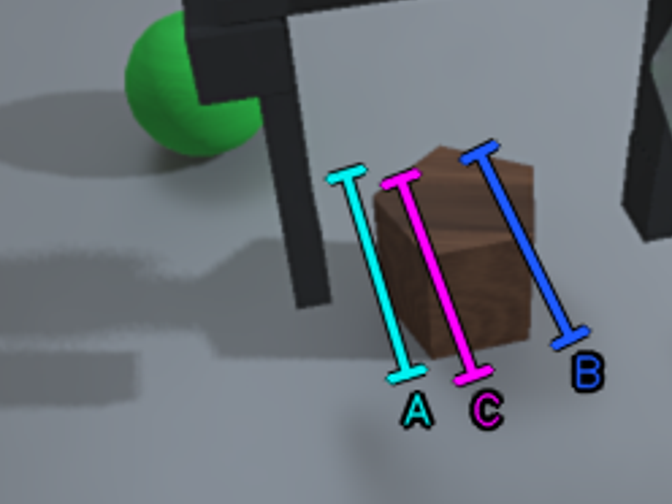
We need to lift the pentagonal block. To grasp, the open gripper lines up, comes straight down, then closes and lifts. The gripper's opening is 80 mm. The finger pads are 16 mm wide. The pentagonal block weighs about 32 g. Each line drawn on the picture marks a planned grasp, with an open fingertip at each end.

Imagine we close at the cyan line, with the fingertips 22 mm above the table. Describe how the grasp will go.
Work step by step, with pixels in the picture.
Open fingertips: (346, 174) and (407, 374)
Way in: clear.
The fingers overlap it by 18 mm from their tips.
They meet a corner or a slope.
That's too steep for friction to hold.
Answer: It slips out as the fingers close.
